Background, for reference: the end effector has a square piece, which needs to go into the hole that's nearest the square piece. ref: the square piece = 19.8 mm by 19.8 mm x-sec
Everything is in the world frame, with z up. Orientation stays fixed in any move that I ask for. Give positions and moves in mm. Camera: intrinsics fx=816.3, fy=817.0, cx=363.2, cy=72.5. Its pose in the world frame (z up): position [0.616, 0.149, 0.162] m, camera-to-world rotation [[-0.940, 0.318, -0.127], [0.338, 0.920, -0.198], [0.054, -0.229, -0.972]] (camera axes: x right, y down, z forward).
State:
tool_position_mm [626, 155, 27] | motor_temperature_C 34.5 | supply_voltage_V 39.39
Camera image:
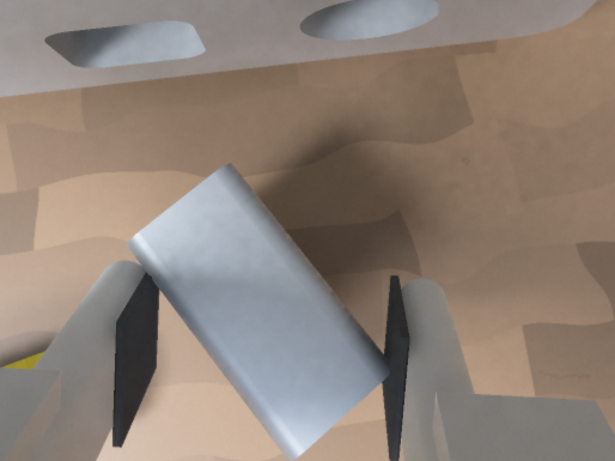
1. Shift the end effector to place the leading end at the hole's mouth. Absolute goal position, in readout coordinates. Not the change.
[627, 128, 31]
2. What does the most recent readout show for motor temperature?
34.5 C
